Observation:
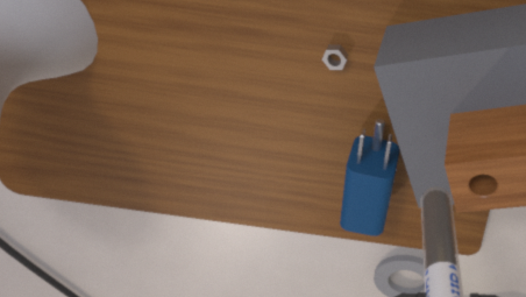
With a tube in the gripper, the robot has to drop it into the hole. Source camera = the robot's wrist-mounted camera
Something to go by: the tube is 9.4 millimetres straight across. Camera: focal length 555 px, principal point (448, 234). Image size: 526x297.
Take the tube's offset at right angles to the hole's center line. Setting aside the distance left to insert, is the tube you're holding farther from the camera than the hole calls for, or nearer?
Nearer
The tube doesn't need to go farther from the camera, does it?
Yes, it does.
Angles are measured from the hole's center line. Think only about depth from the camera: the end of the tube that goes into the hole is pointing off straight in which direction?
Away from the camera
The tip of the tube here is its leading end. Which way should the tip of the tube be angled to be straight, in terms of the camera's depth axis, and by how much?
Toward the camera, 6°
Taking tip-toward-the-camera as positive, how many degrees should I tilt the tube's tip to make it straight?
6 degrees
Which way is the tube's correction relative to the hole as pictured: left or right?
Right
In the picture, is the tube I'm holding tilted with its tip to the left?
Yes
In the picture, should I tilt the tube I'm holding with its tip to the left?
No
